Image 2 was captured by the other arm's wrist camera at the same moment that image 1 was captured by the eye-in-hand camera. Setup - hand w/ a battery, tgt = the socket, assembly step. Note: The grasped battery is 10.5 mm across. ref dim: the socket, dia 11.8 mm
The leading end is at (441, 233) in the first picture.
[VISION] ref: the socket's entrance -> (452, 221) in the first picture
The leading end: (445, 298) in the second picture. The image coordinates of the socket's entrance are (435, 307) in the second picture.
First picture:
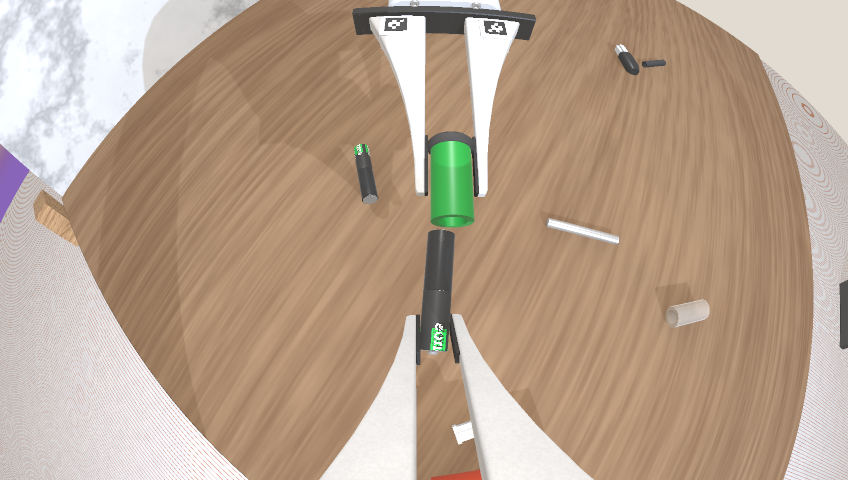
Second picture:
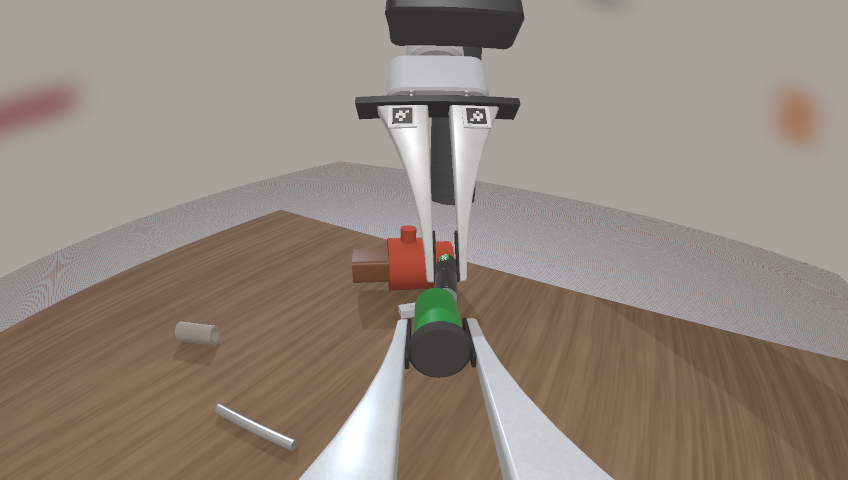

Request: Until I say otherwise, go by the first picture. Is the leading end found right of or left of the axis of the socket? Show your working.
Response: Leading end at (441, 233), socket at (452, 221)
Gap along the axis ≈ 5.3 mm
Pushed straight in, it lands at (441, 220)
Its miss has a component of 11.1 px left
Scale that way ≈ 2.57 px/mm
Offset = 11.1 / 2.57 = 4.3 mm
Answer: left
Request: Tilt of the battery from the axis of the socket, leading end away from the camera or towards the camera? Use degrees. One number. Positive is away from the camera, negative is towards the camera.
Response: +3
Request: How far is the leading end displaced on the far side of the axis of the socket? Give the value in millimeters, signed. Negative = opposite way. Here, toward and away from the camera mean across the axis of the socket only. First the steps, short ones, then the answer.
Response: The first picture: leading end at (441, 233), socket at (452, 221)
The second picture: leading end at (445, 298), socket at (435, 307)
Let g be the gap along the axis, d the offset away from the first picture's camera, and s the offset to the right in the first picture
s ≈ -4.3 mm
In the first picture it looks 4.5 mm out along the axis: 0.95 g + 0.3 d + 0.01 s = 4.5
In the second picture it looks 3.4 mm out along the axis: 0.42 g - 0.9 d + 0.15 s = 3.4
Solving: g = 5.4 mm, d = -2.0 mm
Answer: -2.0
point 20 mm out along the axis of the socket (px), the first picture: (453, 272)
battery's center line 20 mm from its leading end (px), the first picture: (437, 285)
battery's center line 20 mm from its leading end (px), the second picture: (446, 280)
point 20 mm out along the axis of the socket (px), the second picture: (434, 289)
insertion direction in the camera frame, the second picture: [0.01, 0.22, -0.97]
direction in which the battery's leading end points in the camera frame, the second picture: [-0.07, 0.27, -0.96]
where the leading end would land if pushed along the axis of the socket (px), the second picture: (446, 303)
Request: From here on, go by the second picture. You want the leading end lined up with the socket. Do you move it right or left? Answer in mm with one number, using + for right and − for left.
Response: -4.7
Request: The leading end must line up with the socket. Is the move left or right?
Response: left
